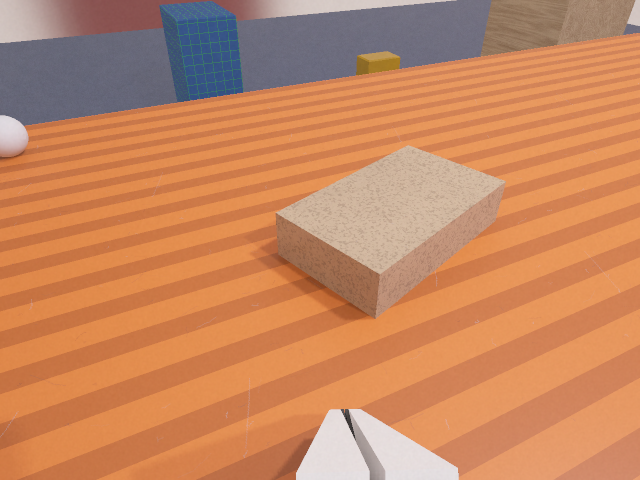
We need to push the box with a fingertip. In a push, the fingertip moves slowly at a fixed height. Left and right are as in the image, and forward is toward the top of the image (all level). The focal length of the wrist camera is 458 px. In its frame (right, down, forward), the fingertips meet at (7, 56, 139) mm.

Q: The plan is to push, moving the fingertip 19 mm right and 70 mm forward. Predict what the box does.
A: It slides along with almost no turn.
